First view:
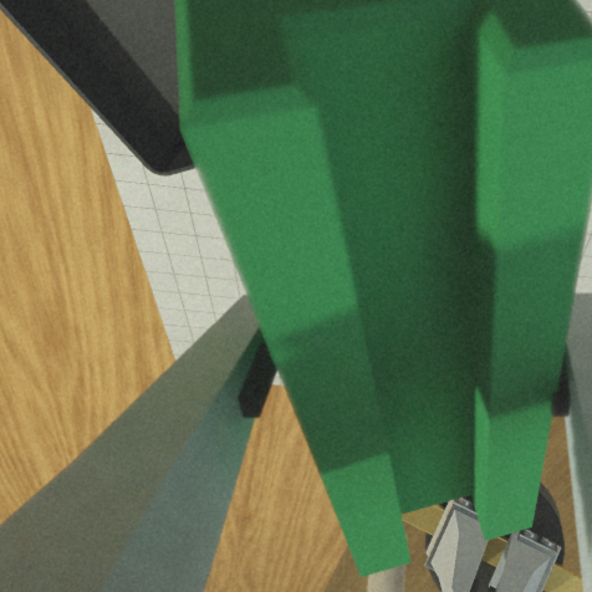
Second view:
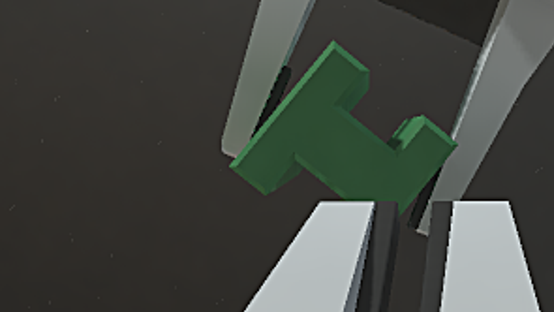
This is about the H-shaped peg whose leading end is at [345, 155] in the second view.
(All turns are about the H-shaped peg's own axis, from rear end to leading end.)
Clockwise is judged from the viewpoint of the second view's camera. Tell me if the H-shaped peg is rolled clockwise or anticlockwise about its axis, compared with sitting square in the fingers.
clockwise
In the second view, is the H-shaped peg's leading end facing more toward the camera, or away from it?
toward
